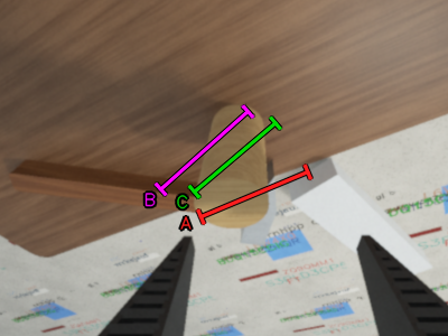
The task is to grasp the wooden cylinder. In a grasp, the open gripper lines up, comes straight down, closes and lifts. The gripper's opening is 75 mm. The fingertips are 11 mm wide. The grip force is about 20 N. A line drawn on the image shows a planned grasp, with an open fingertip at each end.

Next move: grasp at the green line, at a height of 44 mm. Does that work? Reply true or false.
true
